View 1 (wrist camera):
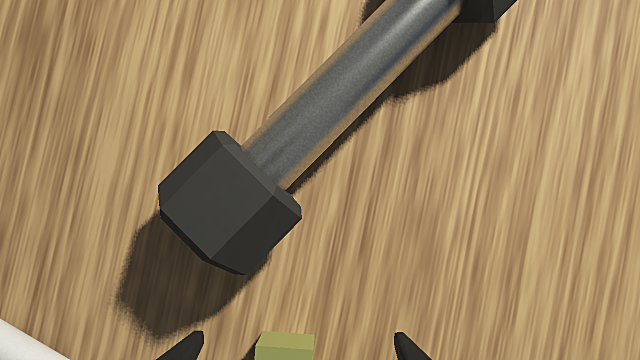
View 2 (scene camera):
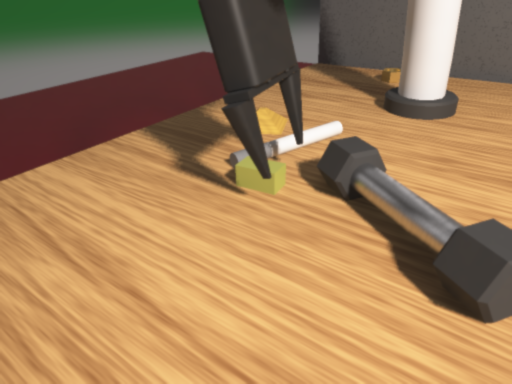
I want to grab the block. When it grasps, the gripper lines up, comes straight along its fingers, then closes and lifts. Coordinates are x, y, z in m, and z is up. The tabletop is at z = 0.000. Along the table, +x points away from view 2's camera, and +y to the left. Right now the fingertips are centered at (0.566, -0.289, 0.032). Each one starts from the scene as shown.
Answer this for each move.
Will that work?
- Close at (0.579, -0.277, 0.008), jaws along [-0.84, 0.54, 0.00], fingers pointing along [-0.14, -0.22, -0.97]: Yes.
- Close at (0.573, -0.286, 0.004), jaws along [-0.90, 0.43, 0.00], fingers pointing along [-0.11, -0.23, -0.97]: Yes.
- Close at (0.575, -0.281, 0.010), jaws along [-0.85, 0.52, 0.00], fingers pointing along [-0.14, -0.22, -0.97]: Yes.
